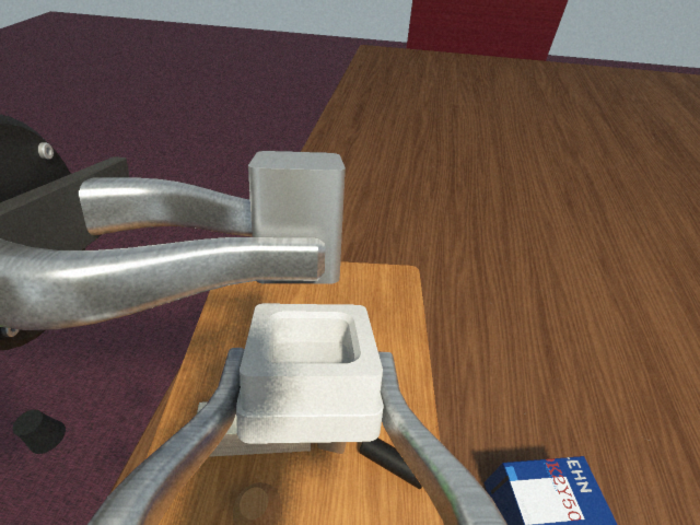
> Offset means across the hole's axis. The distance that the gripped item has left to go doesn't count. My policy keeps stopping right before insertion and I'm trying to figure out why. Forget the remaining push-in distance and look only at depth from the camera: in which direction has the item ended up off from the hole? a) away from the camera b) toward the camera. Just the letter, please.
a

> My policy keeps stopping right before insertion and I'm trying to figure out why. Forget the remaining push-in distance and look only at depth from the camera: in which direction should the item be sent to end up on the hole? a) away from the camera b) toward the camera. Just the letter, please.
b

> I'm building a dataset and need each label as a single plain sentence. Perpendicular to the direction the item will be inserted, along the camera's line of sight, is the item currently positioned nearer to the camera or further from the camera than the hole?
It is positioned further from the camera.

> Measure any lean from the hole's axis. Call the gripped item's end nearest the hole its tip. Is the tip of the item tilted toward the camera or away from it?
away

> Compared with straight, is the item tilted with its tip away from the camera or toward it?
It's tilted with its tip away from the camera.

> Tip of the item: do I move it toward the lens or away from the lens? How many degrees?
Toward the lens, 2°

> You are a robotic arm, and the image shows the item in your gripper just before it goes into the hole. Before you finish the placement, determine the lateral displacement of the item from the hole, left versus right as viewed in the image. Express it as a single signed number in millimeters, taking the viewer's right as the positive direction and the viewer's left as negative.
-5.1 mm
